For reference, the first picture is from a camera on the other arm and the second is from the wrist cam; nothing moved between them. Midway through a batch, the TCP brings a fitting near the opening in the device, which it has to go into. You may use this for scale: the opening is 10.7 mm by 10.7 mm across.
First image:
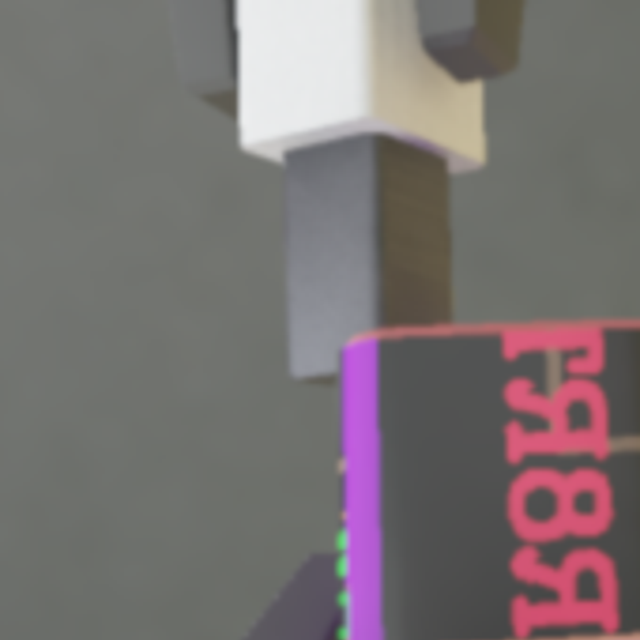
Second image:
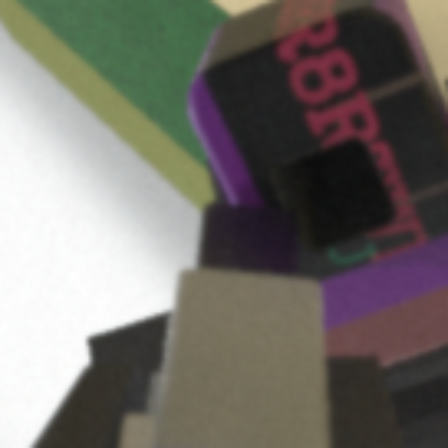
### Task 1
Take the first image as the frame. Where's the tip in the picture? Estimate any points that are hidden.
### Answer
(373, 379)

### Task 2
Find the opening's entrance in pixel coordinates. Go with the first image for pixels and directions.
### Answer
(506, 402)

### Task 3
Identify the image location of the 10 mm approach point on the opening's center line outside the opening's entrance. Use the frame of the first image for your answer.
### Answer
(501, 286)

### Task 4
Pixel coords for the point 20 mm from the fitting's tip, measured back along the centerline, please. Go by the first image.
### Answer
(366, 138)

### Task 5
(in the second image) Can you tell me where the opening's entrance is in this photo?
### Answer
(335, 195)

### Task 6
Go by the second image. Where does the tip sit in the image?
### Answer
(246, 244)

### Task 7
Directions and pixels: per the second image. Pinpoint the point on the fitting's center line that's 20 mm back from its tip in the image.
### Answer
(241, 354)

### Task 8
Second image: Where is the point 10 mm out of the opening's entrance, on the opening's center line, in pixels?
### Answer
(333, 233)

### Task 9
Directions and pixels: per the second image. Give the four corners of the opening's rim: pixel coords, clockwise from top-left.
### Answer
(269, 170), (362, 134), (399, 220), (309, 254)

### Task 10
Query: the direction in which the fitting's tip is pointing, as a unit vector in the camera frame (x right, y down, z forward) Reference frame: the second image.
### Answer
[-0.08, -0.53, 0.84]

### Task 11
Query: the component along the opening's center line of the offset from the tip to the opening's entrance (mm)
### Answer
2.1

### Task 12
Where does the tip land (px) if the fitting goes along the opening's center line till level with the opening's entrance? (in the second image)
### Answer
(248, 236)

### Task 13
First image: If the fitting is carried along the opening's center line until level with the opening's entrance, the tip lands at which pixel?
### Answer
(373, 405)

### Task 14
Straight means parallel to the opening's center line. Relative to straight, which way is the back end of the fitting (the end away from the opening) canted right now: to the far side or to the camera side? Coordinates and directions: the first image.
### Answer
Camera side

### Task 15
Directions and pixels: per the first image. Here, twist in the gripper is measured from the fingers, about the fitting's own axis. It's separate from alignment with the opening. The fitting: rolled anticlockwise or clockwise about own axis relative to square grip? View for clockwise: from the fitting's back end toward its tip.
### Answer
clockwise

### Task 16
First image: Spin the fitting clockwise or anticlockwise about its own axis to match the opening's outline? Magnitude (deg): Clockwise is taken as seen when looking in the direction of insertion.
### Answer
31° anticlockwise

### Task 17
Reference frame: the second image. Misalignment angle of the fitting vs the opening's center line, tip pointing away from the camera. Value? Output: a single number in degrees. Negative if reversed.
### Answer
-6

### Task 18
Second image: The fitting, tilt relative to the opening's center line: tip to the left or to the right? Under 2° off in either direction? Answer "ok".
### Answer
left

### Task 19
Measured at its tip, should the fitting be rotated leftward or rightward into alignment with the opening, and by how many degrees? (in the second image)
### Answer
Rightward, 4°
